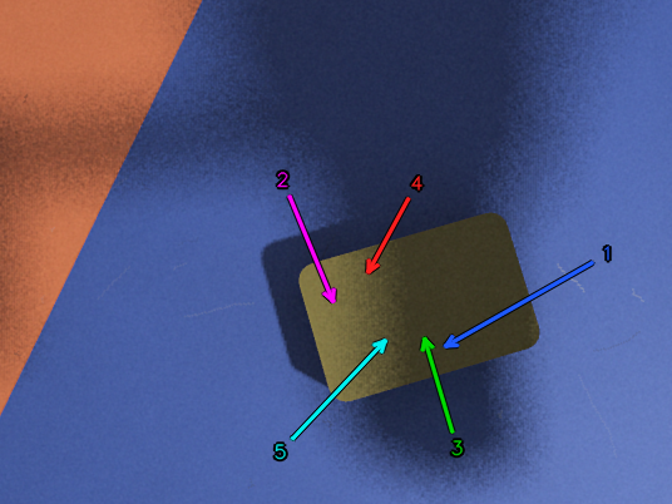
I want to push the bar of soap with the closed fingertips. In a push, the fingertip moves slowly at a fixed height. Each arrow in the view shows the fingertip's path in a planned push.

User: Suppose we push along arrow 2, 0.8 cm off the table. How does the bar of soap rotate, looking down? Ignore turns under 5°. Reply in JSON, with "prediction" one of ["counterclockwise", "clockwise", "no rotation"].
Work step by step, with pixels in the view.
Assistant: The push goes from [289, 196] to [332, 300].
In the view, it goes mostly down.
The center of mass is at [415, 305].
The push's line passes left of the center of mass.
Pushing down, left of the center of mass, turns it counterclockwise.
Answer: {"prediction": "counterclockwise"}
